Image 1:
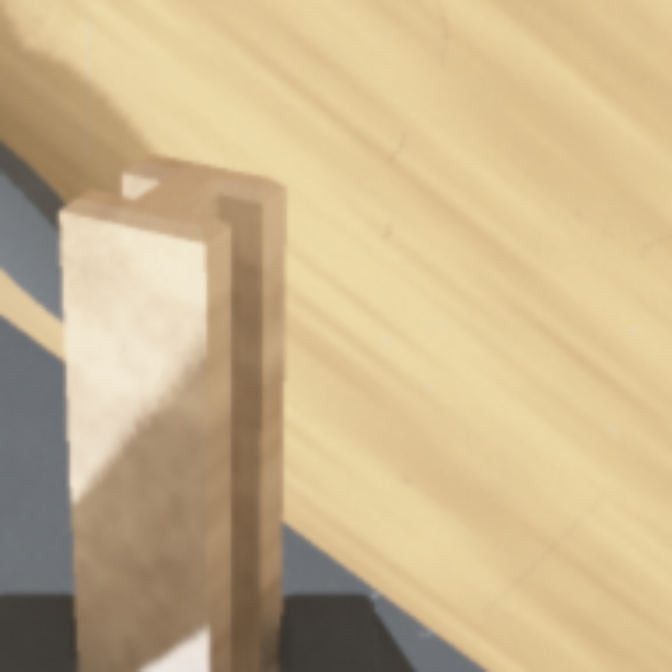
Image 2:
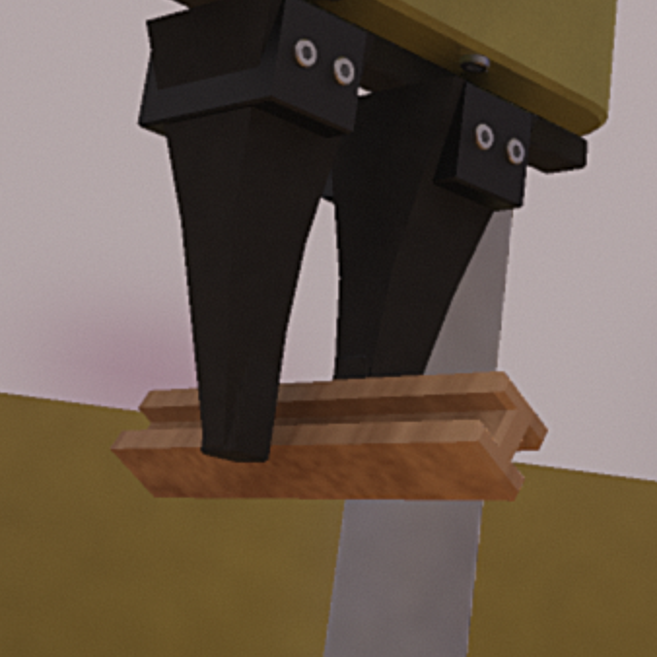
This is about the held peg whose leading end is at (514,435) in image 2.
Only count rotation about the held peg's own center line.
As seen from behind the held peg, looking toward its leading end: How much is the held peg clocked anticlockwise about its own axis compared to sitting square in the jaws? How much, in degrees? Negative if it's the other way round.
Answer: +29

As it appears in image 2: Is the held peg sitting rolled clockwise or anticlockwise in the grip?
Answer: Clockwise

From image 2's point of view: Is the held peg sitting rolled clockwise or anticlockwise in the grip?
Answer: Clockwise
